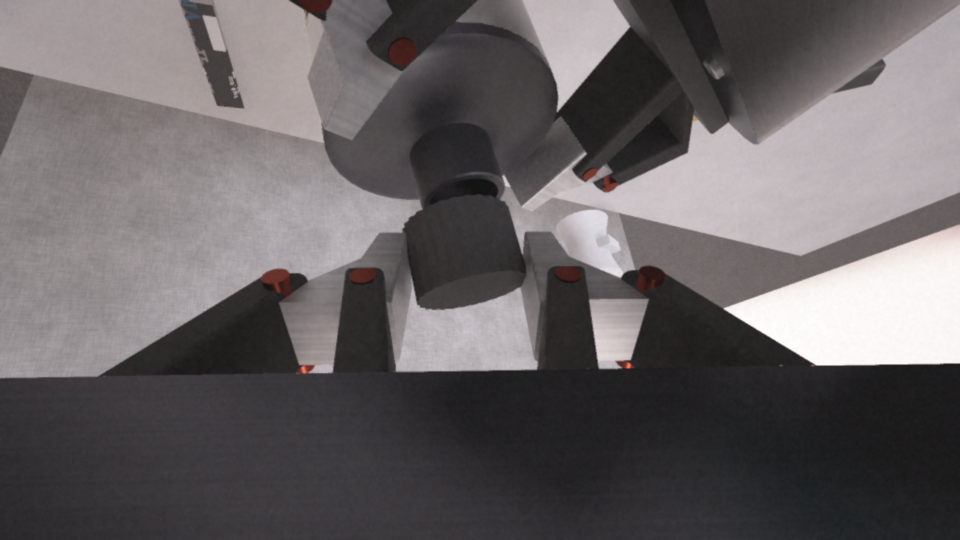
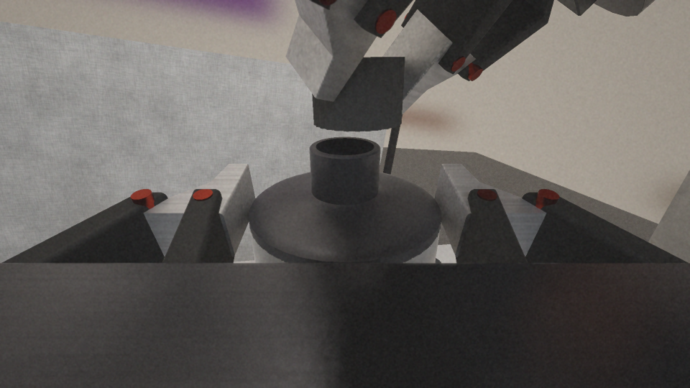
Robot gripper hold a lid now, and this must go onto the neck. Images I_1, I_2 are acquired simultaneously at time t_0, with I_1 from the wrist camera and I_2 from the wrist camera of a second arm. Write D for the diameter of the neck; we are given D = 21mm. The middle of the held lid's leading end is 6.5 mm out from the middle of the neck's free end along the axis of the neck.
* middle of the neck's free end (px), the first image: (464, 199)
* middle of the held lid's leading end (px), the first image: (456, 222)
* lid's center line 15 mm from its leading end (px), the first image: (471, 282)
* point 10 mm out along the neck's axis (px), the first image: (474, 235)
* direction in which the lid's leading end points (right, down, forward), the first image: [-0.24, -0.93, 0.30]
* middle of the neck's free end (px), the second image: (344, 145)
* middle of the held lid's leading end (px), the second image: (357, 122)
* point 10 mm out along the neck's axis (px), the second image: (344, 111)
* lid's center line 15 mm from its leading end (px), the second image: (357, 66)
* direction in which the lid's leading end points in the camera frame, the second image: [0.02, 0.92, 0.39]
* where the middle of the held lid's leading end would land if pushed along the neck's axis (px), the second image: (357, 144)
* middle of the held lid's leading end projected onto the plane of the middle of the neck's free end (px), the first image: (449, 198)
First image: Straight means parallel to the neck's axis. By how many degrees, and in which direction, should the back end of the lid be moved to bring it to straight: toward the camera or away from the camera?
2°, toward the camera
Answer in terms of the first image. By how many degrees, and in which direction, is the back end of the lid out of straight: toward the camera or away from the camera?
2°, away from the camera
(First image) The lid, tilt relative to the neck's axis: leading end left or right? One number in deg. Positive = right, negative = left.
1
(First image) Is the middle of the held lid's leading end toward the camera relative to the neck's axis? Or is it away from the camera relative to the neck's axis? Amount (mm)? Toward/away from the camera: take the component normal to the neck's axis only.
toward, 2.1 mm
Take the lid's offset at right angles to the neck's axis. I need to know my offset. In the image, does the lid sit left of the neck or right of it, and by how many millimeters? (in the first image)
Left of it, 3.3 mm
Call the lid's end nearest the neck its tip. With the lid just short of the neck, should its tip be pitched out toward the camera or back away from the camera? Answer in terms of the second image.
Back away from the camera
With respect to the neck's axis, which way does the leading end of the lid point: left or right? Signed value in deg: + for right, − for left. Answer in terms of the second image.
1
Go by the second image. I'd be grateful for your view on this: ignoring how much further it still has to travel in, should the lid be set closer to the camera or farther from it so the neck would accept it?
closer
